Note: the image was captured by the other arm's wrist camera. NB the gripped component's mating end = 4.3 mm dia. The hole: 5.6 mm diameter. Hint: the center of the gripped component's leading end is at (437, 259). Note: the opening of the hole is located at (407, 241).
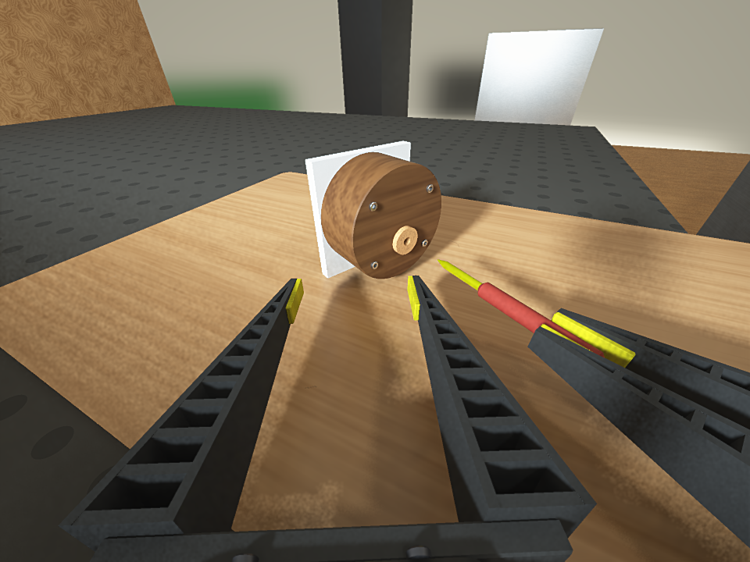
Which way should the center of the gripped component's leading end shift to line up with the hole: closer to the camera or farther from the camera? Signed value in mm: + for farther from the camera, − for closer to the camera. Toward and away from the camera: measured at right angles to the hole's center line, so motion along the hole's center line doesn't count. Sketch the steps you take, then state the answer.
Tip at (437, 259), hole at (407, 241)
Gap along the axis ≈ 26.8 mm
Pushed straight in, it lands at (405, 242)
Its miss has a component of 1.1 px closer to the camera
Scale that way ≈ 1.0 px/mm
Offset = 1.1 / 1.0 = 1.1 mm
So: 1.1
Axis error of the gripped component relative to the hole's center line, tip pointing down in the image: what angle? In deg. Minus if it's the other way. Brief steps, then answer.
Tip at (437, 259)
50 mm back along its center line: (513, 308)
If it were straight, that would be at (519, 304)
The difference has a component of 5.8 px down in the image
At about 2.22 px/mm, that's 5.8 / 2.22 = 2.6 mm
Its rear end leans asin(2.6 / 50) = 3° that way, so its tip points up in the image
So: -3
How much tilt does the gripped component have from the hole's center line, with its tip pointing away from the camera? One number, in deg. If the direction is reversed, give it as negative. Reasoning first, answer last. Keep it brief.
Tip at (437, 259)
50 mm back along its center line: (513, 308)
If it were straight, that would be at (519, 304)
The difference has a component of 2.6 px closer to the camera
At about 0.64 px/mm, that's 2.6 / 0.64 = 4.1 mm
Its rear end leans asin(4.1 / 50) = 5° that way, so its tip points farther from the camera
So: 5
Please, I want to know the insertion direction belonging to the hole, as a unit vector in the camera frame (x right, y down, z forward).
[-0.62, -0.47, 0.63]
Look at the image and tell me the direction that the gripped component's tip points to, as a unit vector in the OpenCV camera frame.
[-0.54, -0.50, 0.68]
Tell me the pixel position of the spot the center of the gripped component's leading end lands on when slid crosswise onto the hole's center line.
(439, 259)
